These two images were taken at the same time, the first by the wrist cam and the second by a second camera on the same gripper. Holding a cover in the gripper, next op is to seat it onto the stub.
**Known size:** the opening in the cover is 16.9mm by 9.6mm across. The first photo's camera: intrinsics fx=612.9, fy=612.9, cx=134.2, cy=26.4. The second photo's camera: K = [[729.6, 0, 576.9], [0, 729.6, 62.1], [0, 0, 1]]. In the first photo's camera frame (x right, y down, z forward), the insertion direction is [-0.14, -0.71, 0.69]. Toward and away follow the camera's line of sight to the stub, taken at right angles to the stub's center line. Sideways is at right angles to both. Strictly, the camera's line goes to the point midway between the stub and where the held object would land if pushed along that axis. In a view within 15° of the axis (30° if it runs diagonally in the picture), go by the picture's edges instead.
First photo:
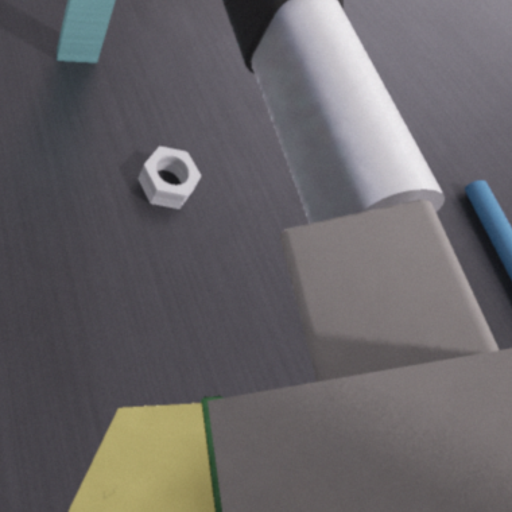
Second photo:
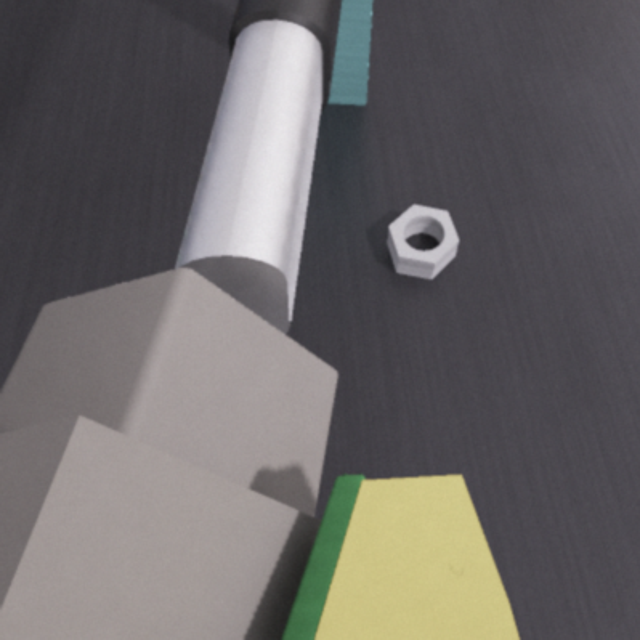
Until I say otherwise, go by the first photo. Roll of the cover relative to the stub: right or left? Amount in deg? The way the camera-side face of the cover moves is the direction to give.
left, 32 degrees

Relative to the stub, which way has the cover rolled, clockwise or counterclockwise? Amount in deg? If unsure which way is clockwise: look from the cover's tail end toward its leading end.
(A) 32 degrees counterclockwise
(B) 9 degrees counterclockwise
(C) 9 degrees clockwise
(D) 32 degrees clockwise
A

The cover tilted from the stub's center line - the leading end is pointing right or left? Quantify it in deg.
right, 3 degrees

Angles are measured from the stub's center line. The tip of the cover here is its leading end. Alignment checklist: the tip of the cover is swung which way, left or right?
right

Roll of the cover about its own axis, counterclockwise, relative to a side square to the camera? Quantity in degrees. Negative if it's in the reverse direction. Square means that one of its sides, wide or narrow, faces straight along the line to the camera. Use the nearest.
-4

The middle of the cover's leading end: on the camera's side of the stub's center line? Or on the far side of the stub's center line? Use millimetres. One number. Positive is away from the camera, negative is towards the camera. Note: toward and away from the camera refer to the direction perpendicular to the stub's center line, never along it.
0.3

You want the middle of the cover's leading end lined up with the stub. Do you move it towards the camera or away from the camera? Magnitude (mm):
towards, 0.3 mm

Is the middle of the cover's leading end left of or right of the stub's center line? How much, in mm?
left, 2.9 mm

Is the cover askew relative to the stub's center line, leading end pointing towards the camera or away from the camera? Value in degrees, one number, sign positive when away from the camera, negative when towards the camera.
3

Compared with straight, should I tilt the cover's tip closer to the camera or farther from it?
Closer to the camera.
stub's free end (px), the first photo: (380, 230)
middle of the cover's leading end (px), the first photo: (360, 260)
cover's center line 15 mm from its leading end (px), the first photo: (423, 443)
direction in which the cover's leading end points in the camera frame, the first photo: [-0.07, -0.69, 0.72]
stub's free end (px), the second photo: (234, 305)
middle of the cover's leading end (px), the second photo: (204, 341)
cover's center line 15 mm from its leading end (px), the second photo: (137, 557)
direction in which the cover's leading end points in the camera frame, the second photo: [-0.07, -0.69, 0.72]
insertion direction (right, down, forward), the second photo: [-0.14, -0.71, 0.69]
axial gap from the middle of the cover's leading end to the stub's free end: 2.0 mm
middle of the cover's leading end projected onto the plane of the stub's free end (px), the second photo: (210, 317)
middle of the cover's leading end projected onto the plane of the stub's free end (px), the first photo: (352, 241)
